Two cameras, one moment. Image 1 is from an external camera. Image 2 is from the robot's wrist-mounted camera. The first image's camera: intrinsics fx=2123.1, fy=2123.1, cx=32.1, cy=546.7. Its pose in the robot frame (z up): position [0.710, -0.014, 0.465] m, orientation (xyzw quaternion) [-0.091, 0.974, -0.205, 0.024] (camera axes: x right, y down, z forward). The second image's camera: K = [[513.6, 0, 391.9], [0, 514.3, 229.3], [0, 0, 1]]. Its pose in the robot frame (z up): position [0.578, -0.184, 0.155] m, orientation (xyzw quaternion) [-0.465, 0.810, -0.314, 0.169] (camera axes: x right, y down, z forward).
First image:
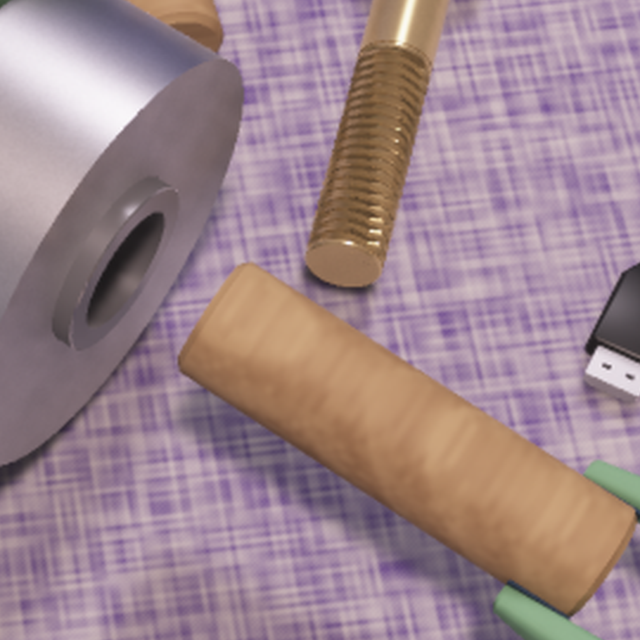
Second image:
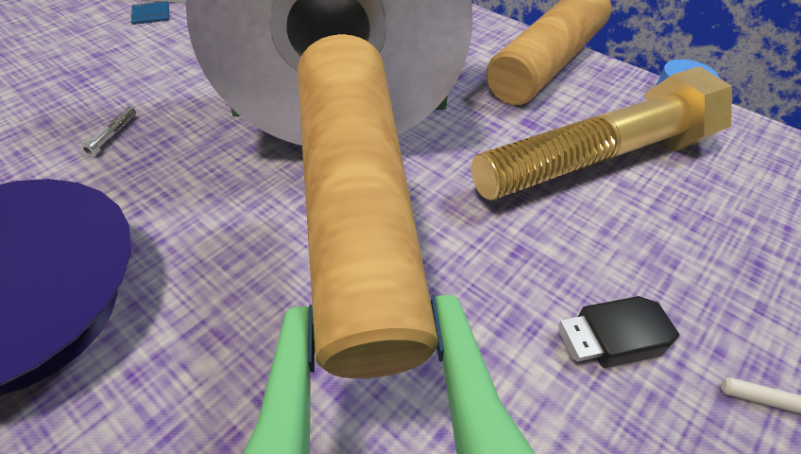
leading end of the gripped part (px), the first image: [208, 312]
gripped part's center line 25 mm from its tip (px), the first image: [305, 375]
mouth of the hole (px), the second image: [328, 30]

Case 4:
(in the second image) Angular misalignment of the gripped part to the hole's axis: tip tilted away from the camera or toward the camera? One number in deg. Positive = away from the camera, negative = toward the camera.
-8.6

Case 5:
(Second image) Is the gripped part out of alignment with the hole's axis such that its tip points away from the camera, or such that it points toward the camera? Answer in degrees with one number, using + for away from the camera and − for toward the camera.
-8.6
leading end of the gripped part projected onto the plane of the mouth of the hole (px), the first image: [135, 266]
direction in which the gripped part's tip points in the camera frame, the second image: [-0.14, -0.83, 0.54]

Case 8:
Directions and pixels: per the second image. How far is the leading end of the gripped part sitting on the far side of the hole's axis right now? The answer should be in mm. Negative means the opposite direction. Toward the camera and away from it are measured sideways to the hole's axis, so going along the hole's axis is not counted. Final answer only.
+3.1

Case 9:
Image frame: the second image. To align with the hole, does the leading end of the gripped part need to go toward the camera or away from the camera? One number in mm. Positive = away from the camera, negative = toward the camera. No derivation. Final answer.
-3.1
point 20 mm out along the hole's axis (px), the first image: [201, 318]
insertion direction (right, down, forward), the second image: [-0.09, -0.74, 0.66]
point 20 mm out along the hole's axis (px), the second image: [328, 60]
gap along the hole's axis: 19.6 mm
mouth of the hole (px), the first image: [126, 270]
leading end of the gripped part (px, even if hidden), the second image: [340, 68]
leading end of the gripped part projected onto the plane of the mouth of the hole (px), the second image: [339, 38]
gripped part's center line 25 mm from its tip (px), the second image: [347, 122]

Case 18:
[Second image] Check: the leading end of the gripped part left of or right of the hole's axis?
right
